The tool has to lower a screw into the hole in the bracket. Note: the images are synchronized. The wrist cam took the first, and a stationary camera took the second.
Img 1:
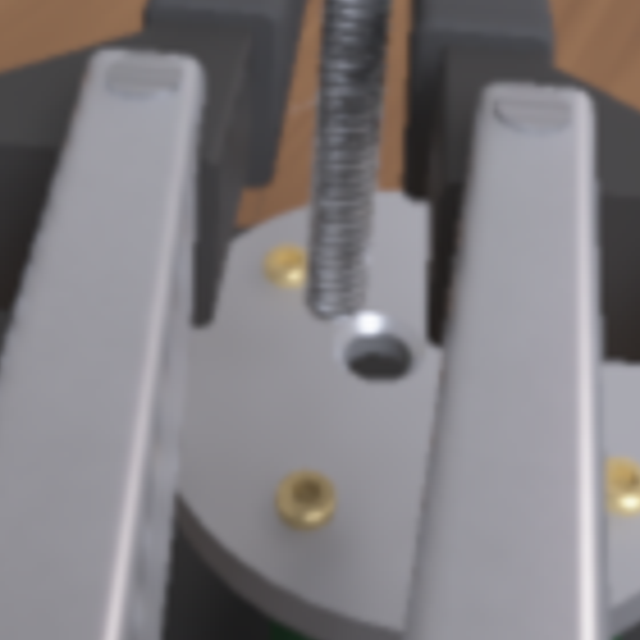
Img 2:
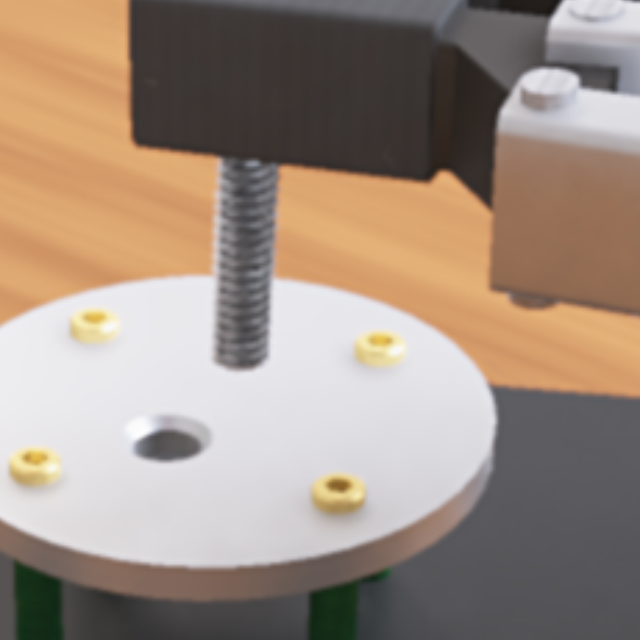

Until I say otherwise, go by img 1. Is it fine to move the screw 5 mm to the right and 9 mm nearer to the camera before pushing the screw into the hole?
No. That move goes the wrong way. Shift the screw 5 mm to the right and 9 mm further from the camera. Then push it straight in.
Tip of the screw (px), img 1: [334, 302]
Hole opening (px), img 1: [378, 348]
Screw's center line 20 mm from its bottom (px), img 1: [348, 122]
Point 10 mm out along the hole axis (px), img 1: [386, 269]
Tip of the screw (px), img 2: [239, 358]
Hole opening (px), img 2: [166, 437]
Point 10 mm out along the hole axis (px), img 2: [167, 351]
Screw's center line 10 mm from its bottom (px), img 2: [244, 265]
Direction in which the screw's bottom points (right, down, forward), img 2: [0.03, 0.75, 0.66]
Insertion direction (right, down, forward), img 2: [0.05, 0.76, 0.65]
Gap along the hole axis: 13 mm
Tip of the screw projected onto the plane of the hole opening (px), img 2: [237, 476]
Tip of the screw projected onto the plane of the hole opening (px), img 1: [326, 413]
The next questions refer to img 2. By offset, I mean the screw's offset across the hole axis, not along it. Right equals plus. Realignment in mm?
-7 mm
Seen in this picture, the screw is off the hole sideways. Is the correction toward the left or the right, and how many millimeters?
Toward the left, 7 mm
